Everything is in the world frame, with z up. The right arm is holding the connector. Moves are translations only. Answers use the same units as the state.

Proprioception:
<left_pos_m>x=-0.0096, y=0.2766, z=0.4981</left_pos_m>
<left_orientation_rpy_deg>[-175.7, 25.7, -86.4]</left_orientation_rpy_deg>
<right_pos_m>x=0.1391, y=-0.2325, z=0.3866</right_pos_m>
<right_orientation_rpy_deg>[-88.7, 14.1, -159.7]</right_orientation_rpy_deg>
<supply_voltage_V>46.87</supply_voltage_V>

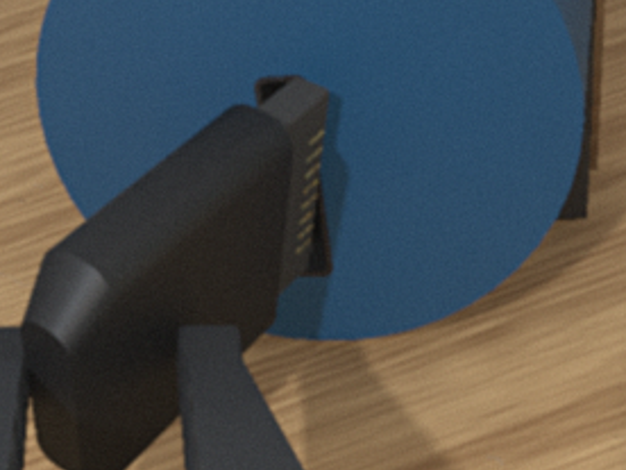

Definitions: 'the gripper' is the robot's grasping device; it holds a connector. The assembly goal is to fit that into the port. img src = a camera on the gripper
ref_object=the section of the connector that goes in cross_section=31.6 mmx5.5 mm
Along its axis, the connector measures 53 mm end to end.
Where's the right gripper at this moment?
x=0.1391, y=-0.2325, z=0.3866

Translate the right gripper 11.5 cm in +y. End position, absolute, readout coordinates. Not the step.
x=0.1391, y=-0.1175, z=0.3866

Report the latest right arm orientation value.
[-88.7, 14.1, -159.7]
